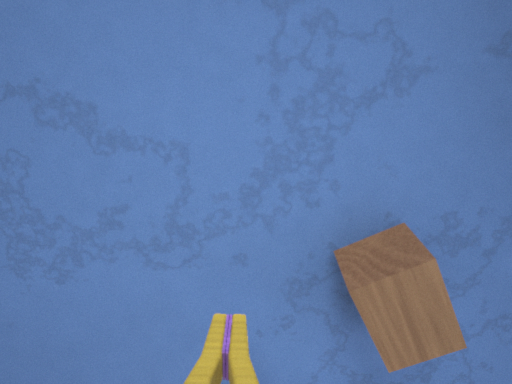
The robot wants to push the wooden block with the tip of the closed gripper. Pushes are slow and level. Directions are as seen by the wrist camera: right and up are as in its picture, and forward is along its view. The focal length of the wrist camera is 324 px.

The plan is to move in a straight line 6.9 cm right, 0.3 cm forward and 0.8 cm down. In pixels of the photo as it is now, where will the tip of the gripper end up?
[391, 344]

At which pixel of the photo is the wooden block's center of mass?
[396, 296]

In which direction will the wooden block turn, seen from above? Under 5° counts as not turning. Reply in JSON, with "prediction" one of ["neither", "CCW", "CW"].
{"prediction": "CCW"}

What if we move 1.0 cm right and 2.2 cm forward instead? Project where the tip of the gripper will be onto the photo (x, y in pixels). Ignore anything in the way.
[254, 308]

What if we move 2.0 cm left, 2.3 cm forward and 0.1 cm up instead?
[192, 306]

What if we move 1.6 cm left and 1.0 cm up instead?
[192, 303]
